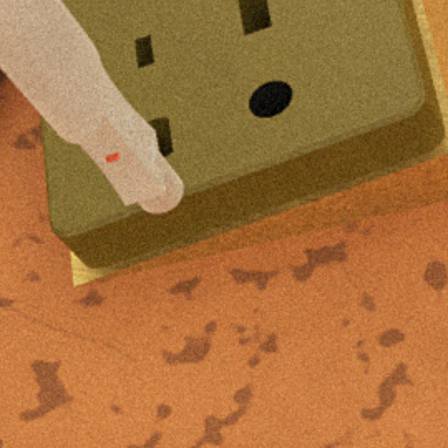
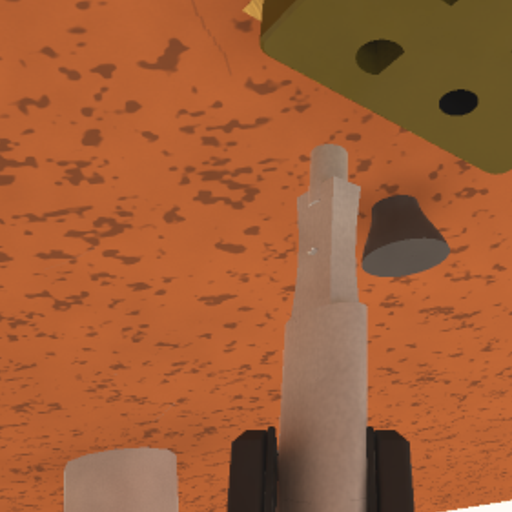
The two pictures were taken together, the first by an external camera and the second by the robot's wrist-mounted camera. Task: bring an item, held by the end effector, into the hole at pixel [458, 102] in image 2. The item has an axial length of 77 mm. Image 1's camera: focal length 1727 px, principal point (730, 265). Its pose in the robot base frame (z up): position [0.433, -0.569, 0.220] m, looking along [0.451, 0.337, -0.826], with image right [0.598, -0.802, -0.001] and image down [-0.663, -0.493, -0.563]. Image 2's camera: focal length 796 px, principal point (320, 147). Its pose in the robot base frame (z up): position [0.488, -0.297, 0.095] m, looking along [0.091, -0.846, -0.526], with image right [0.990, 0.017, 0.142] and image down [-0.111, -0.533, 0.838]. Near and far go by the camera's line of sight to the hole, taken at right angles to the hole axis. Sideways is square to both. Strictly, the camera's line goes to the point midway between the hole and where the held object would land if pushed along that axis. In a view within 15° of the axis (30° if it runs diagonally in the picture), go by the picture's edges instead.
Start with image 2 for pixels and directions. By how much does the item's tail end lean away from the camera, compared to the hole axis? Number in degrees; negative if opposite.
8
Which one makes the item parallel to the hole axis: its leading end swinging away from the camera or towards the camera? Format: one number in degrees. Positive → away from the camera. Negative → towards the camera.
8
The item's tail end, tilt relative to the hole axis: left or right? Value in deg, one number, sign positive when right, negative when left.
-2
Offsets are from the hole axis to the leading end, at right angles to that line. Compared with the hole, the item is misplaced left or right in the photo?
Left
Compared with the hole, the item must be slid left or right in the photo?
Right
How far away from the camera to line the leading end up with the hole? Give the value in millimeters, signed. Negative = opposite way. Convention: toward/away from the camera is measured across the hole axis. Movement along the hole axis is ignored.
-1.8
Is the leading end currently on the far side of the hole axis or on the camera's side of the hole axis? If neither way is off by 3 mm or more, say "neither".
neither
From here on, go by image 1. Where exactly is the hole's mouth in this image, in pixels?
(270, 99)
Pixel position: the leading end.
(161, 193)
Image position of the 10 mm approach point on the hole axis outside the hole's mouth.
(243, 59)
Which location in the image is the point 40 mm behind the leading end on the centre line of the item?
(37, 41)
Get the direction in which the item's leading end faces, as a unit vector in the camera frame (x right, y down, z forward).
[0.08, 0.43, 0.90]
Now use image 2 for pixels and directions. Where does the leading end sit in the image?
(329, 153)
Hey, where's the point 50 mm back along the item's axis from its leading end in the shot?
(320, 451)
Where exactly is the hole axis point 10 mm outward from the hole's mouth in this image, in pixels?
(464, 146)
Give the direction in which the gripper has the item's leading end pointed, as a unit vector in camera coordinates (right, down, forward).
[0.03, -0.86, 0.51]
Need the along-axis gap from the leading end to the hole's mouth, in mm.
8.1 mm
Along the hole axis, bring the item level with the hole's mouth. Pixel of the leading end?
(329, 118)
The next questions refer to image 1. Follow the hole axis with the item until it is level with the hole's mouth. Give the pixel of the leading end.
(186, 223)
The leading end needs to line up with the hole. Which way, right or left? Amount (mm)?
Right, 20.8 mm
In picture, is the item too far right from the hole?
No
